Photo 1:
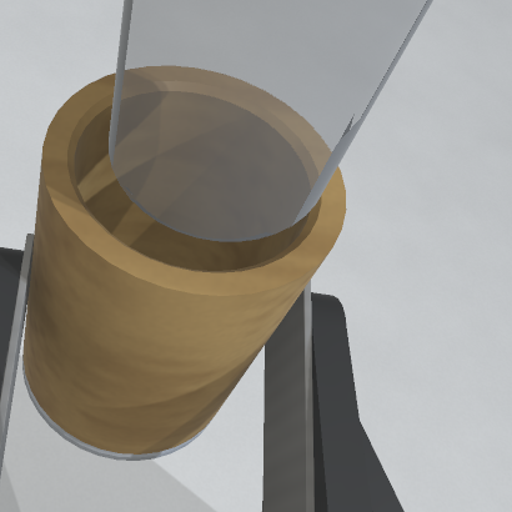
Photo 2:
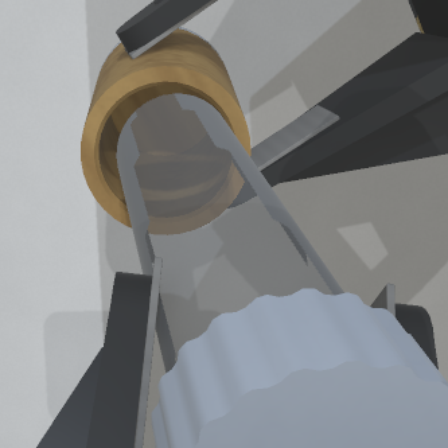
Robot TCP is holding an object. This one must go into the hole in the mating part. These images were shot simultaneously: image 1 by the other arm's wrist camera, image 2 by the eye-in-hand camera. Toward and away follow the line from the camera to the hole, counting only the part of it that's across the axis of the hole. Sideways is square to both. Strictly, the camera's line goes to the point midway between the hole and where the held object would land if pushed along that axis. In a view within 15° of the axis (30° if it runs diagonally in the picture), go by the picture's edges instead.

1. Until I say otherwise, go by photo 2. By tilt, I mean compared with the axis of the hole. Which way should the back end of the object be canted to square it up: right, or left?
It should be canted left.
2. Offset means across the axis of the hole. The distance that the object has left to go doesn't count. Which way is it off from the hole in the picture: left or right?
Right
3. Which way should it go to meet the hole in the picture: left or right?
Left
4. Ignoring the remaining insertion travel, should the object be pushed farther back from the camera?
Yes.
